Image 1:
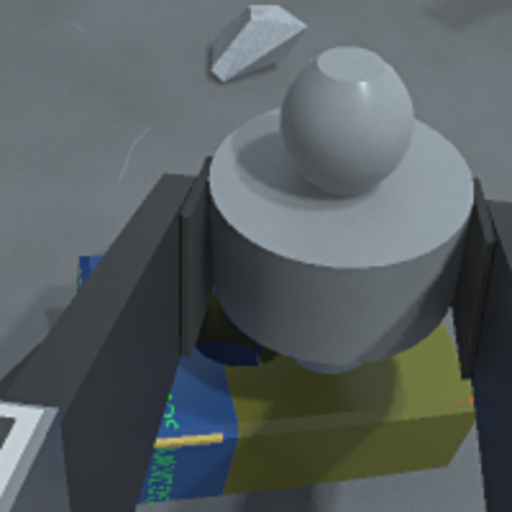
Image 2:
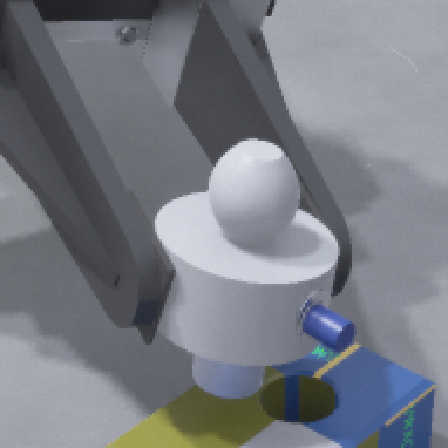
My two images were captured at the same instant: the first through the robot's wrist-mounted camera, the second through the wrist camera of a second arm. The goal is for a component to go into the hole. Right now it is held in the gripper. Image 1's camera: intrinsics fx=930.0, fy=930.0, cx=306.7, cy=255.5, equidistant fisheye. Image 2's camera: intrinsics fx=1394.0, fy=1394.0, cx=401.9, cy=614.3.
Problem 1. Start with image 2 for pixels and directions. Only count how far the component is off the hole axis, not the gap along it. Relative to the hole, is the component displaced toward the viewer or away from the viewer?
Toward the viewer

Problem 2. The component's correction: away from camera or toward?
Away from the camera.

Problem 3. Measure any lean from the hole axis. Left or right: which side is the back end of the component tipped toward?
Right

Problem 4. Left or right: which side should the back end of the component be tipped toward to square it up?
Left

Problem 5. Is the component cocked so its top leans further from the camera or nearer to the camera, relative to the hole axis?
Further

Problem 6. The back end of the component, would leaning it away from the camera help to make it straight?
No
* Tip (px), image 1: [328, 339]
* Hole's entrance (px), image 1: [237, 324]
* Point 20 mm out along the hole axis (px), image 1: [258, 237]
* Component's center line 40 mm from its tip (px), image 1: [346, 128]
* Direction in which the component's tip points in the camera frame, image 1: [-0.04, 0.73, 0.69]
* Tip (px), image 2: [227, 379]
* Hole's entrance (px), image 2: [299, 396]
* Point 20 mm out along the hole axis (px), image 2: [298, 316]
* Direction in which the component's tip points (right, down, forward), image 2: [-0.20, 0.73, 0.65]
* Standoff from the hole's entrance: 6.5 mm
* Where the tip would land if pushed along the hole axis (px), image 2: [228, 404]
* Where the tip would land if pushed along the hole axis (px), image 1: [319, 364]

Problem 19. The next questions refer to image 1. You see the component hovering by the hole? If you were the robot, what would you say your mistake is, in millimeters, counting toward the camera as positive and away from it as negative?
+3.2 mm

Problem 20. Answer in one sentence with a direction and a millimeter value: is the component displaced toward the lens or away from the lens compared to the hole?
It is displaced 3.2 mm toward the lens.

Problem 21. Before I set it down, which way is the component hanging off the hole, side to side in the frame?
Right

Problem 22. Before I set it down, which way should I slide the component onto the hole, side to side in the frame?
Left
